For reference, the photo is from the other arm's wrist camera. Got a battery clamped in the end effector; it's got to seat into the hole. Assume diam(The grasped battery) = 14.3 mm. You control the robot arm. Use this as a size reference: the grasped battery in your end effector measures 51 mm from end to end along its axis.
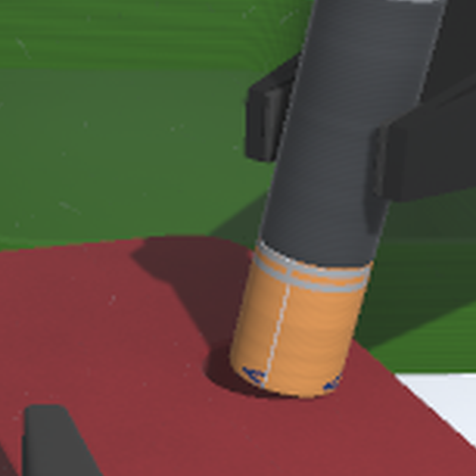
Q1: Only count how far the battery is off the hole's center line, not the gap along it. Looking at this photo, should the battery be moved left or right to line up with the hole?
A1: It should be moved left.
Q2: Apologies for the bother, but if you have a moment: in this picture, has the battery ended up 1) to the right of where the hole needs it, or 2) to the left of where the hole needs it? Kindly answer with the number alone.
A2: 1
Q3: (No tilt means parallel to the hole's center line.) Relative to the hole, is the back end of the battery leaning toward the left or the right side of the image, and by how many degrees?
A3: Toward the right side, 6 degrees
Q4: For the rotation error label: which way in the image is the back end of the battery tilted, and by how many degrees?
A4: Right, 6°
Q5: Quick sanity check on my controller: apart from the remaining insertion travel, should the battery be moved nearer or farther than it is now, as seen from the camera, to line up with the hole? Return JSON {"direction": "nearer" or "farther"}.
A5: {"direction": "farther"}
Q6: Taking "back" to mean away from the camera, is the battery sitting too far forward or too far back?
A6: too far forward
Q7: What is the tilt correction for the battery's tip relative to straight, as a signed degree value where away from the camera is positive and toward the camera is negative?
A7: +2°
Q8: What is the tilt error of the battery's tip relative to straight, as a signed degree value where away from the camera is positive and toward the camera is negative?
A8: -2°
